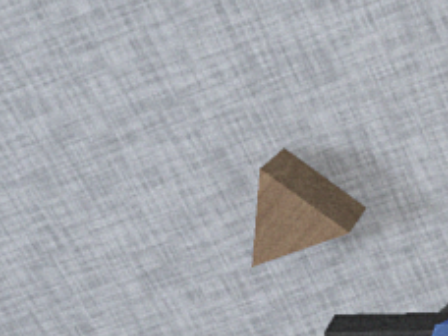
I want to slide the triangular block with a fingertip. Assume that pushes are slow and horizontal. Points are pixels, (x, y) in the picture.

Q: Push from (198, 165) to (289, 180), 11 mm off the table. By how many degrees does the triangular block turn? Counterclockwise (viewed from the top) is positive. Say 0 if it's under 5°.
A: -43
